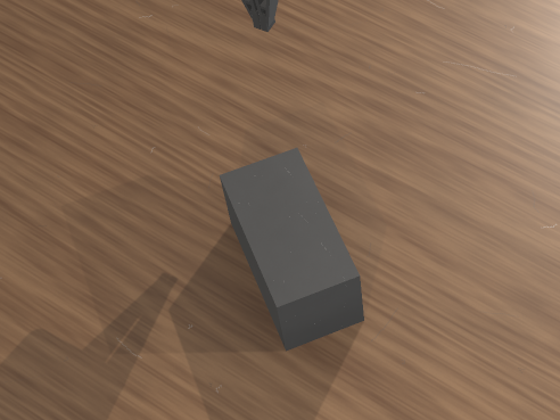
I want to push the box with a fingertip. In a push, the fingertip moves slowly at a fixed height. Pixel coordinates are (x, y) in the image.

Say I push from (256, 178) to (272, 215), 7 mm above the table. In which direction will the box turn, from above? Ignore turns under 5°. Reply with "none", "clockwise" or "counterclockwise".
none
